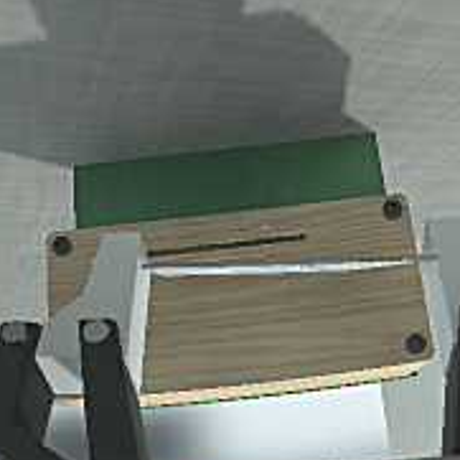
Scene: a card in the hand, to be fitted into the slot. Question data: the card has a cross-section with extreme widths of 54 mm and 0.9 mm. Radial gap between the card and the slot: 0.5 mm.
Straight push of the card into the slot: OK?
No. Swing the card's tail end 3° left and 15° away from the camera, pivoting on its tip. Turn it 4° counterclockwise, as seen from its tail end. Move the card 9.4 mm left and 13.4 mm away from the camera. Then slide it straight in.
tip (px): (256, 271)
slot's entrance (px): (216, 246)
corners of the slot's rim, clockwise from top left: (131, 252), (303, 233), (304, 239), (131, 258)
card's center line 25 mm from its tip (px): (263, 270)
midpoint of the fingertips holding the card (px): (284, 248)
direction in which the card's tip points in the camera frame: [-0.14, 0.18, 0.97]
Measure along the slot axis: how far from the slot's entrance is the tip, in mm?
Can't tell exactly from this far: about 0 to 21 mm. A closer look would settle it.
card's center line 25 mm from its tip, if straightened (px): (251, 248)
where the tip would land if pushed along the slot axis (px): (257, 279)
